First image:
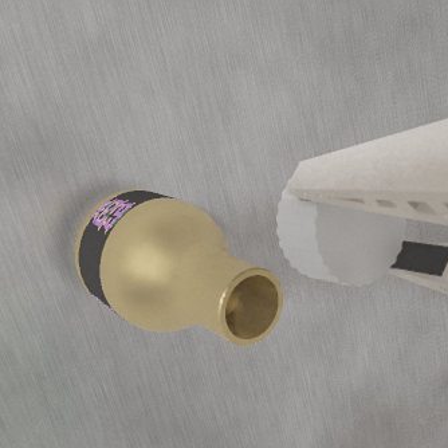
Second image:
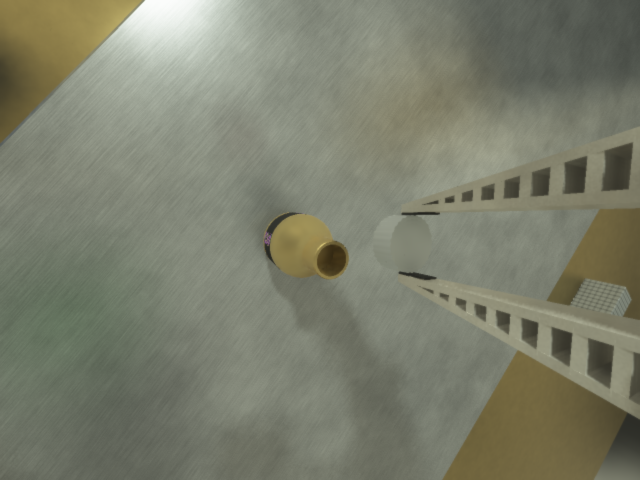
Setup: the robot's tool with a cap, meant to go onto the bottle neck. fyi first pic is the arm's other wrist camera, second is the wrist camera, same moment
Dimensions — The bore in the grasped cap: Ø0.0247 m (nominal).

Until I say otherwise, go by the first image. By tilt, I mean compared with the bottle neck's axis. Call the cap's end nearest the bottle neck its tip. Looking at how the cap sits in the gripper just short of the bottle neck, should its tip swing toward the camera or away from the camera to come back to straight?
Its tip should swing 3° toward the camera.

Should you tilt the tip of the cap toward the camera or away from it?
toward

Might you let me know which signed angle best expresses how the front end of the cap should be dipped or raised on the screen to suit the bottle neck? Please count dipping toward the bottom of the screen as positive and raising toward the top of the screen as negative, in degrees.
-6°

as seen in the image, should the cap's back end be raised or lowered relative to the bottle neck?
it should be lowered.

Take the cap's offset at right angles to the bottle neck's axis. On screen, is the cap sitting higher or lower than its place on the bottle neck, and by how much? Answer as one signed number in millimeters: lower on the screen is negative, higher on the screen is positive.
+28.1 mm
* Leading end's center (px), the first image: (322, 219)
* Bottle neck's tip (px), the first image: (252, 307)
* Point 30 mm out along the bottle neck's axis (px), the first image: (329, 344)
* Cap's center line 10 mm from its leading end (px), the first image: (353, 222)
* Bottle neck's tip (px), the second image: (331, 260)
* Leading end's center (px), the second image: (393, 242)
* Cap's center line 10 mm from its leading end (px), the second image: (407, 243)
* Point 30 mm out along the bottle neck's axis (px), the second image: (359, 273)
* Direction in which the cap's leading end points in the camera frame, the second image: [-0.48, -0.07, 0.88]
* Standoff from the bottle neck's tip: 21.6 mm
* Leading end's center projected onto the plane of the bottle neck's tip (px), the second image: (370, 236)
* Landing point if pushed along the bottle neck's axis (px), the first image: (266, 206)

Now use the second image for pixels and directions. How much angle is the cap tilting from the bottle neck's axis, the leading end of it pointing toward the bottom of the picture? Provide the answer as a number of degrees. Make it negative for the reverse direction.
5
